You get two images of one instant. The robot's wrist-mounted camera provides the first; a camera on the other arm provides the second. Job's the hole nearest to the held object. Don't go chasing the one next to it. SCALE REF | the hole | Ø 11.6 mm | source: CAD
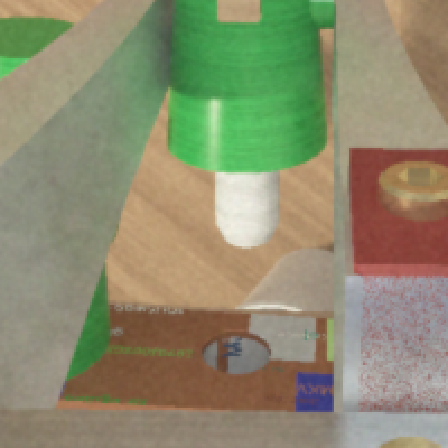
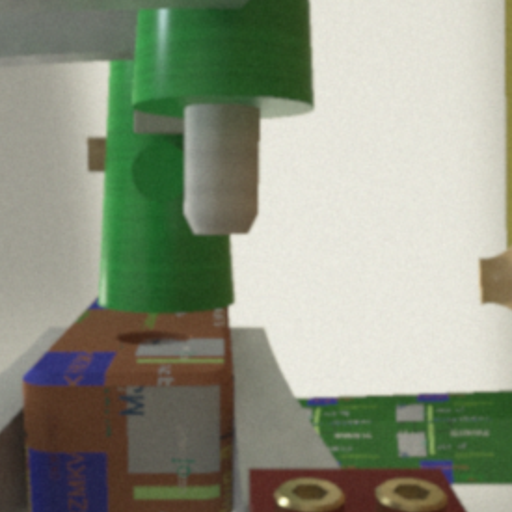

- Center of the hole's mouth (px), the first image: (236, 350)
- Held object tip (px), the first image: (248, 235)
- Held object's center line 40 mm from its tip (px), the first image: (246, 16)
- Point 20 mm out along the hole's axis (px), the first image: (243, 246)
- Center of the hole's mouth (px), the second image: (153, 337)
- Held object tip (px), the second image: (221, 234)
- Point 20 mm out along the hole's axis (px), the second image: (151, 207)
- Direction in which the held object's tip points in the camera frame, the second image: [-0.01, 0.99, 0.16]
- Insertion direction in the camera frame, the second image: [0.00, 0.98, 0.22]
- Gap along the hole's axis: 16 mm
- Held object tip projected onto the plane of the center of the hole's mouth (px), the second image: (221, 337)
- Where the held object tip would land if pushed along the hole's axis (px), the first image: (243, 314)

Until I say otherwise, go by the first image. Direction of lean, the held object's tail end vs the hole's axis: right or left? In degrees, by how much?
Left, 3°

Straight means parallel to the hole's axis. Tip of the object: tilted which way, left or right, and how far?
3° to the right

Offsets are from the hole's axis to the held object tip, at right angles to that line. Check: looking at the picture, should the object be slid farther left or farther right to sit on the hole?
Farther left

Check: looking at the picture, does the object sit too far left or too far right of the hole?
Too far right

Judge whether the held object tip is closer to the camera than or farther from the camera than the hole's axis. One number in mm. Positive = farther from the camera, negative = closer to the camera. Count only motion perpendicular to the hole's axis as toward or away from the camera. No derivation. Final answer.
11

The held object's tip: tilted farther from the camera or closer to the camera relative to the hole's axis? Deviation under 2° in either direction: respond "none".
none
